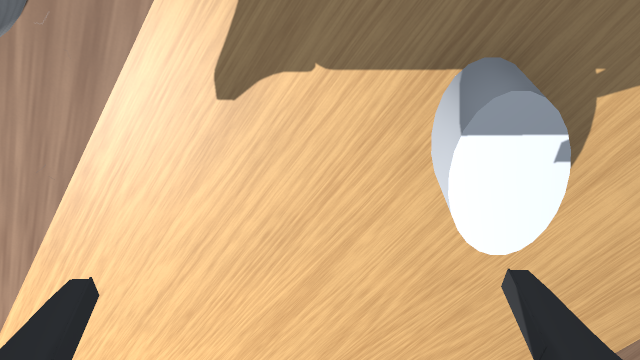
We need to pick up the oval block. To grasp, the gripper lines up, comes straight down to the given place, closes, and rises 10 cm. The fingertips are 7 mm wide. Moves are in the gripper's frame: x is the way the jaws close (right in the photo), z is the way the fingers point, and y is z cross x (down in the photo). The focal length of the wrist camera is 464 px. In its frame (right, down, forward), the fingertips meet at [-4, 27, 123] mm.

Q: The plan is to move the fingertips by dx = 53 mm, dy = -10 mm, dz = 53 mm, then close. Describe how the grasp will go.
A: It's held firmly, and lifts cleanly.
